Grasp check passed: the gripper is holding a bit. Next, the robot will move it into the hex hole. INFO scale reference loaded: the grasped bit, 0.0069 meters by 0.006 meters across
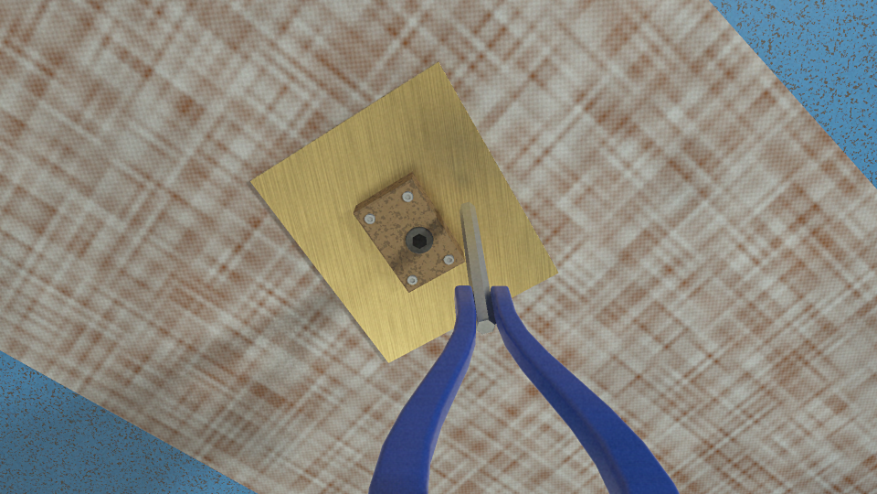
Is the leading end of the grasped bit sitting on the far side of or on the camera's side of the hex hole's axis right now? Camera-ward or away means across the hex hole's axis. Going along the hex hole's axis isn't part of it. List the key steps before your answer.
Tip at (467, 208), hex hole at (419, 241)
Gap along the axis ≈ 4.6 mm
Pushed straight in, it lands at (466, 204)
Its miss has a component of 32.2 px towards the camera
Scale that way ≈ 2.15 px/mm
Offset = 32.2 / 2.15 = 15.0 mm
=> camera's side
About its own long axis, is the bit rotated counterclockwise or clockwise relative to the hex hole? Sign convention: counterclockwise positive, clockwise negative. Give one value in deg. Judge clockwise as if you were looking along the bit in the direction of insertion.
-14
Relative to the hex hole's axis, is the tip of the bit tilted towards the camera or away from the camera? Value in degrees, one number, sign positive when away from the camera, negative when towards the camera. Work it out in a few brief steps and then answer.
If it were straight, the bit would be seen about 19° from end-on
It's seen about 29° from end-on
Its rear end leans 29 - 19 = 10° away from the camera, so its tip points towards the camera
=> -10
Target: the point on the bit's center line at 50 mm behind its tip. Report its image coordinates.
(477, 278)
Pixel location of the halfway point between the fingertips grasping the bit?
(480, 291)
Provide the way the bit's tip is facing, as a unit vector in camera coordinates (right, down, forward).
[-0.03, -0.54, 0.84]
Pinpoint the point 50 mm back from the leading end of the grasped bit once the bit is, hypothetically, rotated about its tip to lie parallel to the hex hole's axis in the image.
(477, 255)
